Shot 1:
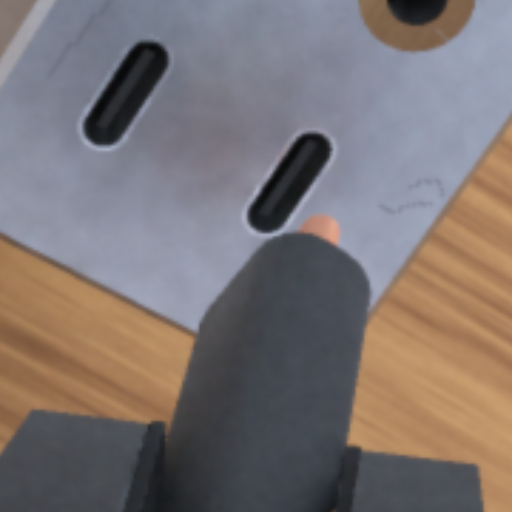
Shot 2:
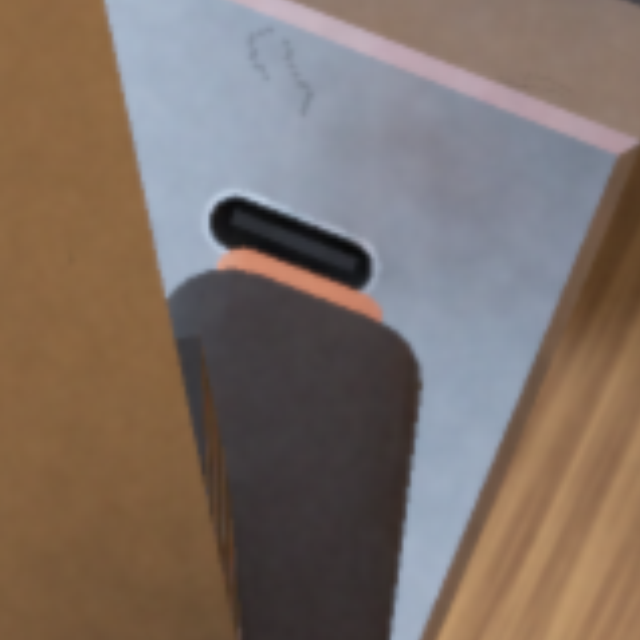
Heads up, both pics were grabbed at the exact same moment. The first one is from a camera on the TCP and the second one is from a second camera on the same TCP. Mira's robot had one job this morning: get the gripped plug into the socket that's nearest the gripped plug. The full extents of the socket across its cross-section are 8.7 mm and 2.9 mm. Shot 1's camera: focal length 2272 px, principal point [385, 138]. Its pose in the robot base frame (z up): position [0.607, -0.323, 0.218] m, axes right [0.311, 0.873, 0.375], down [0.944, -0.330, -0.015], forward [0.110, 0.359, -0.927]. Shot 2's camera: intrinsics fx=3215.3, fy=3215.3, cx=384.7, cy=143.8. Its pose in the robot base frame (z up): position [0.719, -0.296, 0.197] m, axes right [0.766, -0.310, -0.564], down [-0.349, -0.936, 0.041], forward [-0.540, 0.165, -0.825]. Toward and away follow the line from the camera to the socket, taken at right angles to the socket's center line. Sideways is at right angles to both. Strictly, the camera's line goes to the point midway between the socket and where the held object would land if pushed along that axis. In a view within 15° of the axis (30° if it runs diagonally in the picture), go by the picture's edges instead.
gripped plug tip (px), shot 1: [296, 259]
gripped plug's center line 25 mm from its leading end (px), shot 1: [250, 464]
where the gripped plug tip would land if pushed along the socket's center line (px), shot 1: [285, 206]

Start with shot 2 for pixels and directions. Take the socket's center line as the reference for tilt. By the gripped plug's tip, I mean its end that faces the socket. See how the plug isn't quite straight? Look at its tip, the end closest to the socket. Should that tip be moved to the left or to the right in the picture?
Right

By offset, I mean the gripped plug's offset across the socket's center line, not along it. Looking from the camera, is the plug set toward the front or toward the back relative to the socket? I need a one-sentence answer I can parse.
It is set toward the front.
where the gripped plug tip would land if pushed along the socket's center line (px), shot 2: [327, 243]
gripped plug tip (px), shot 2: [300, 291]
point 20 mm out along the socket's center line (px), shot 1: [318, 317]
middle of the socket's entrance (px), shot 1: [289, 182]
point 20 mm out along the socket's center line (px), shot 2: [213, 370]

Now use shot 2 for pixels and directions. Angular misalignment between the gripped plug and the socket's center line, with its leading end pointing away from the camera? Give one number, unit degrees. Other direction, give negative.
-8
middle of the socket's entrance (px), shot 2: [290, 245]
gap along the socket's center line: 8.2 mm

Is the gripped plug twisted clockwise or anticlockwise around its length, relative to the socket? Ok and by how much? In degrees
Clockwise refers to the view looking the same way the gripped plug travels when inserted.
clockwise, 3°

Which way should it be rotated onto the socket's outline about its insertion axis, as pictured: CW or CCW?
CCW
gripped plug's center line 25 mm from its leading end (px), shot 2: [241, 579]

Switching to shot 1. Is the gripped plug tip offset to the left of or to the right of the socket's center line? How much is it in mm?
left, 0.6 mm
